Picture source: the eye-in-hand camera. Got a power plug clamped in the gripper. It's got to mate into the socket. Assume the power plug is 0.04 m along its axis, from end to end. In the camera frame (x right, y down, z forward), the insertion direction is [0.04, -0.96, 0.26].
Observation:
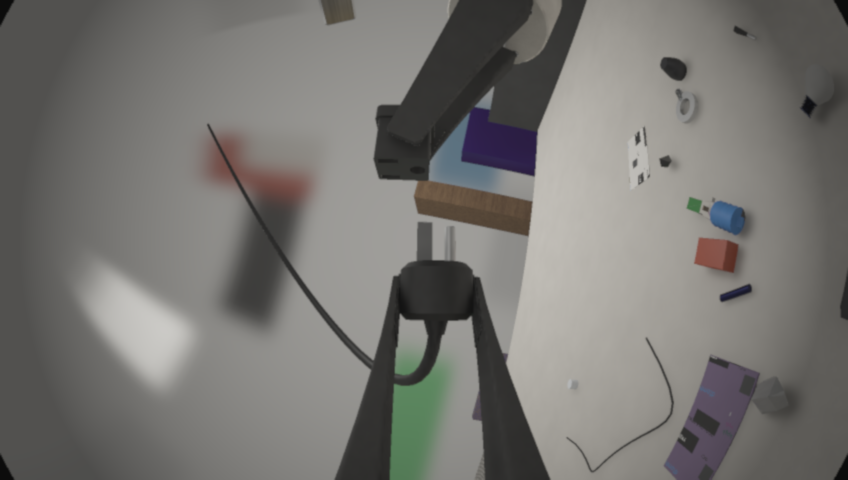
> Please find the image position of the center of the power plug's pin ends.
(436, 226)
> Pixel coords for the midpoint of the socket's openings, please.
(402, 169)
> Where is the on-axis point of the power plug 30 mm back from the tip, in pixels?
(436, 296)
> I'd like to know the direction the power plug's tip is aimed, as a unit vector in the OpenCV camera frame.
[0.02, -0.97, 0.26]
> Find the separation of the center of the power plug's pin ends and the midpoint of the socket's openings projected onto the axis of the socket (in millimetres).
15.3 mm
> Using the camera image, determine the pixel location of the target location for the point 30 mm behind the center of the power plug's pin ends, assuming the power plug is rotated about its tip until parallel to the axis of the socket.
(434, 296)
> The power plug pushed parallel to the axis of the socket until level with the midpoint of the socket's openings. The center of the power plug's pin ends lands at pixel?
(437, 194)
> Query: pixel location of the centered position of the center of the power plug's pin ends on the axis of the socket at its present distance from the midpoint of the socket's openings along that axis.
(399, 206)
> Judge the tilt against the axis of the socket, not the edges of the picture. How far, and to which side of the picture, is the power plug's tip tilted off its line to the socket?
1.7° to the left
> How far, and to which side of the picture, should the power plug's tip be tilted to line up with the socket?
1.7° to the right
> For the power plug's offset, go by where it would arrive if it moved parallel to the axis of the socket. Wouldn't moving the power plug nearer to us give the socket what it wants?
Yes
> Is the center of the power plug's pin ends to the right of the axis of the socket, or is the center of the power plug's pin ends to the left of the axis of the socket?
Right
